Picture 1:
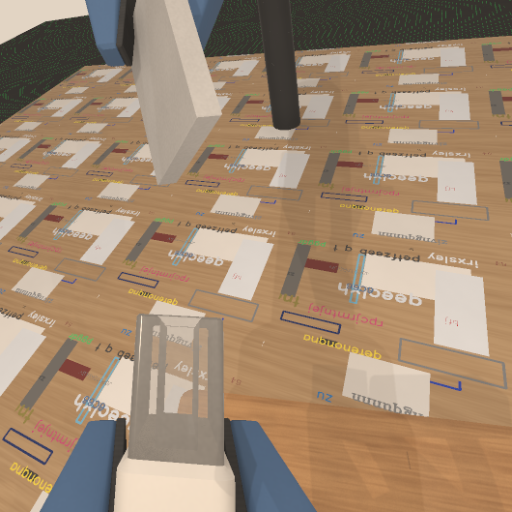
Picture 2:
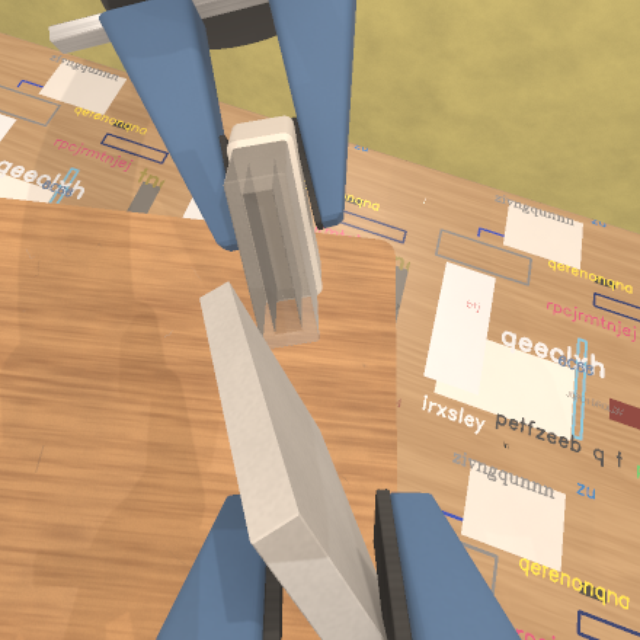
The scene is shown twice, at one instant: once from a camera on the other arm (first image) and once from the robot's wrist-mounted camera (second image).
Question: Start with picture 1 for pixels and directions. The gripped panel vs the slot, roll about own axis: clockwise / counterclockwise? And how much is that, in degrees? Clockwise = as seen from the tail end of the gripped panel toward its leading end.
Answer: counterclockwise, 15 deg

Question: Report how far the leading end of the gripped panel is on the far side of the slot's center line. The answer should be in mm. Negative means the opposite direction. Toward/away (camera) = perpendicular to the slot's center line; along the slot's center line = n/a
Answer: -3

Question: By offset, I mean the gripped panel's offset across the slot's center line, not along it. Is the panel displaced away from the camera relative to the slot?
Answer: No

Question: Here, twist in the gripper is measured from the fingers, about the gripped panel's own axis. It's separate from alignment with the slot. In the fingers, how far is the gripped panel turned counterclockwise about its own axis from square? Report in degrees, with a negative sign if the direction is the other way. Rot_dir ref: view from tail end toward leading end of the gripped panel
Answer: 26

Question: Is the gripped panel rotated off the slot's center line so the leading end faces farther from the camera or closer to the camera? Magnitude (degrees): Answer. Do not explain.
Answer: farther, 1 deg

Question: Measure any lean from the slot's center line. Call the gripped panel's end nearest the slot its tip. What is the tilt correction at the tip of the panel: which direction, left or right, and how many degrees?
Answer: Left, 15°

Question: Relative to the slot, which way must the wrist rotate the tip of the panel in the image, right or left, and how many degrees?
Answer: Left, 15 degrees

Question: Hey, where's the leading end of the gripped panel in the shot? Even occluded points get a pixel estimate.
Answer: [185, 155]

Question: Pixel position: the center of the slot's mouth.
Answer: [180, 322]

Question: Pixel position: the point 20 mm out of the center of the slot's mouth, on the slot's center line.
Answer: [182, 231]

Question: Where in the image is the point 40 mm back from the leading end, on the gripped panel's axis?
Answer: [151, 25]

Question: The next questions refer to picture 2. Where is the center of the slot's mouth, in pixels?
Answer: [273, 266]

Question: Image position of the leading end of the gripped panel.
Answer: [262, 367]

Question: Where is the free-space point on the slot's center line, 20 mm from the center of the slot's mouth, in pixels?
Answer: [270, 318]

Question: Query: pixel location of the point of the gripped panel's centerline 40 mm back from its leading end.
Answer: [326, 563]

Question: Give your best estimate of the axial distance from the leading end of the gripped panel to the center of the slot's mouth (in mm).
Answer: 38 mm

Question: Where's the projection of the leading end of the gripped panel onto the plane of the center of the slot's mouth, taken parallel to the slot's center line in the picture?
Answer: [270, 256]

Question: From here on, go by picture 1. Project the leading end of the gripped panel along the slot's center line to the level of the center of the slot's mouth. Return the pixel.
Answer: [180, 321]
